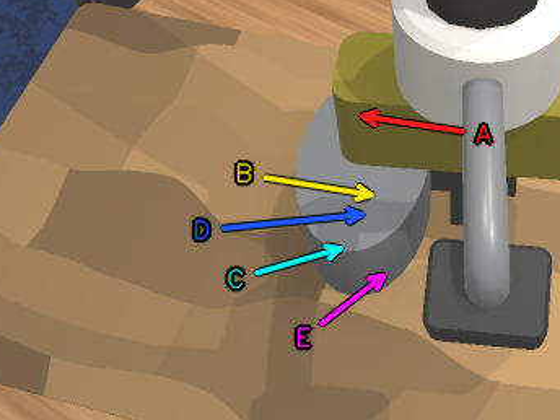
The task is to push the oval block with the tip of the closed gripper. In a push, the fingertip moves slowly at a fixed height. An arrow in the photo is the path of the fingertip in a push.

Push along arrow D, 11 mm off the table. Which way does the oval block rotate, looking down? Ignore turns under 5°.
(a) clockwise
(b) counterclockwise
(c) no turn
b
